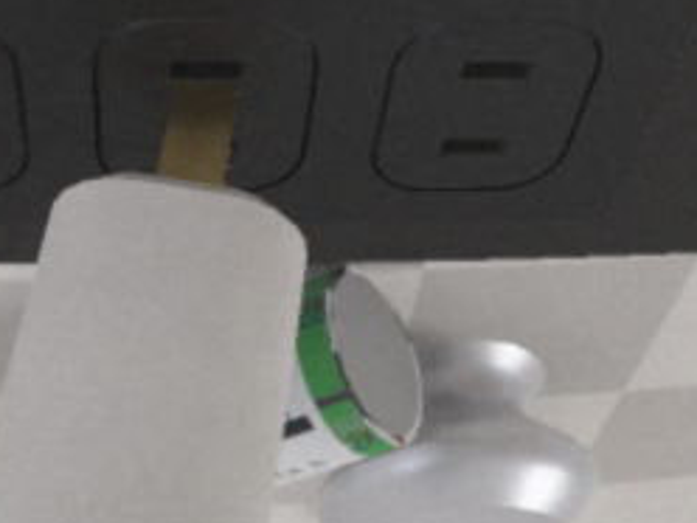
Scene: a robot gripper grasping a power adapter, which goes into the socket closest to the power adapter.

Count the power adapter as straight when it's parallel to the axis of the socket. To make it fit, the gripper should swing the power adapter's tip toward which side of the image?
Left
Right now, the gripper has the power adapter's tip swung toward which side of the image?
Right
